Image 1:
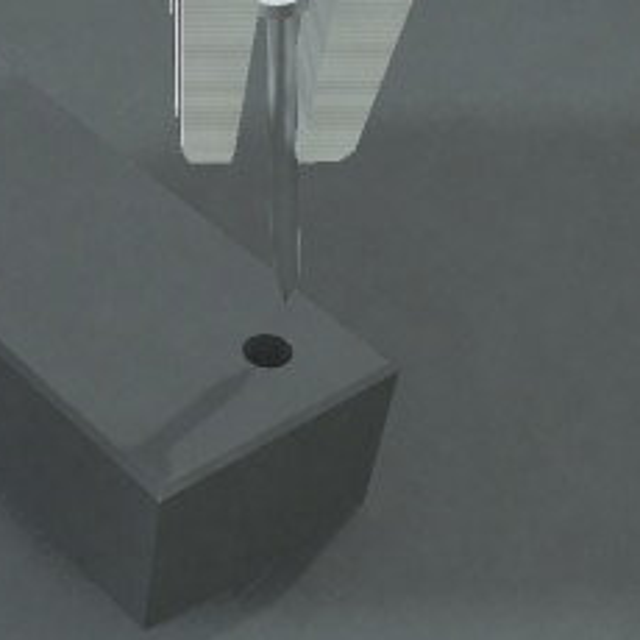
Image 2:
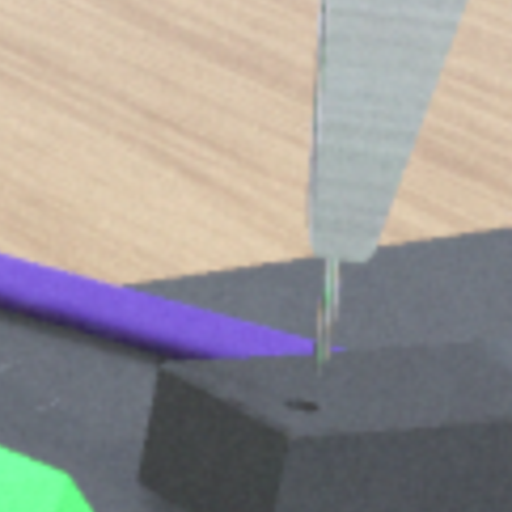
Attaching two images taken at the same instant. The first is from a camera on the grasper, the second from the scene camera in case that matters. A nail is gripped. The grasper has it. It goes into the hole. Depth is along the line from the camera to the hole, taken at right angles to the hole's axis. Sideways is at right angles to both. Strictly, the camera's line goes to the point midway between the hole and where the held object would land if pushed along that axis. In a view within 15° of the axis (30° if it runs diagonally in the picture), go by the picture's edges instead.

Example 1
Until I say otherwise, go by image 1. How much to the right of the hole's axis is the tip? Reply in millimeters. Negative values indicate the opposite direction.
0.8
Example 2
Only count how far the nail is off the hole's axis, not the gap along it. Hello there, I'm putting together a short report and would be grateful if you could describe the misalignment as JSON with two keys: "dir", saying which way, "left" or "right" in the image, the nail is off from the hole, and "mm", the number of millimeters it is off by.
{"dir": "right", "mm": 0.8}
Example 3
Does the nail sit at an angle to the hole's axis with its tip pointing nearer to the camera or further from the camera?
Further
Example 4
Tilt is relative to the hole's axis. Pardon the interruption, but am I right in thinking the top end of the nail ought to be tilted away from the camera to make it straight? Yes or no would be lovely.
Yes
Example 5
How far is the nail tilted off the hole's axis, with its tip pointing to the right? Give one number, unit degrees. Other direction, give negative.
9
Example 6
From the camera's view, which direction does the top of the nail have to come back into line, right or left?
Right
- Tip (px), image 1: (286, 300)
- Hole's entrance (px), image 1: (267, 350)
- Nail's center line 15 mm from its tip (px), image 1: (283, 139)
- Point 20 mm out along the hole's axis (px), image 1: (307, 128)
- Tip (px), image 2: (318, 376)
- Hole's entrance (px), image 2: (302, 405)
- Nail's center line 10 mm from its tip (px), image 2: (330, 291)
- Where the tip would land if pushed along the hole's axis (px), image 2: (311, 409)
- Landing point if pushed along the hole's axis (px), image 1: (278, 342)
